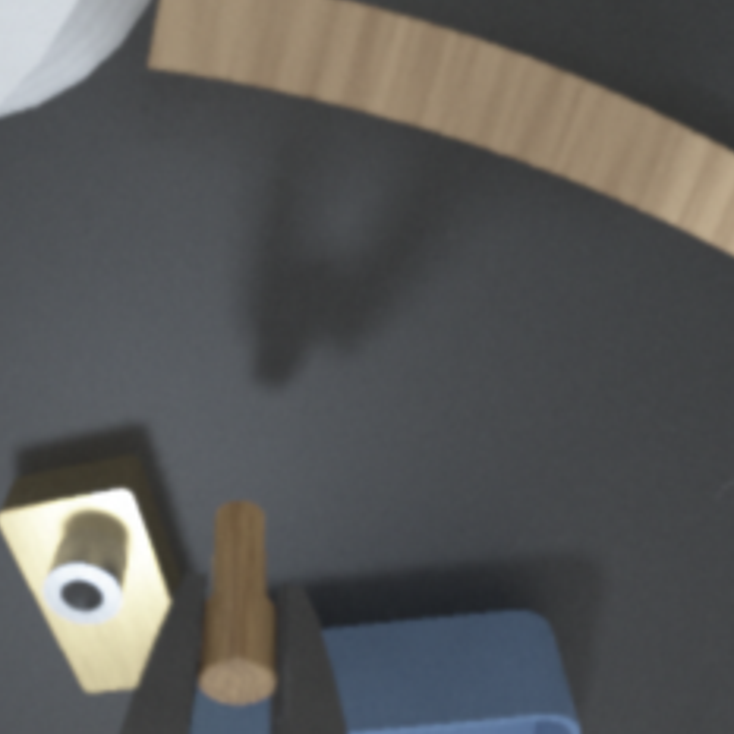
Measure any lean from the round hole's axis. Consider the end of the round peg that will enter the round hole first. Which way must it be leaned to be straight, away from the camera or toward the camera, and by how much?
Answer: Away from the camera, 6°
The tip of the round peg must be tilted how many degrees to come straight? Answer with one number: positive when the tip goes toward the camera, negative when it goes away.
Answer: -6°
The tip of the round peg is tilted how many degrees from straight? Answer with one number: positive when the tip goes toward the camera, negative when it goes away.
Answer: +6°
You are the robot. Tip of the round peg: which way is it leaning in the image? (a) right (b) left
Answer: b
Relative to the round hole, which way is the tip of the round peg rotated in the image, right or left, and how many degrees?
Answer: Left, 3 degrees
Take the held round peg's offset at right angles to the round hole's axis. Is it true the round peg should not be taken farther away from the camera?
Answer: No
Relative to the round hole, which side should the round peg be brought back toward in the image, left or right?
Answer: Left
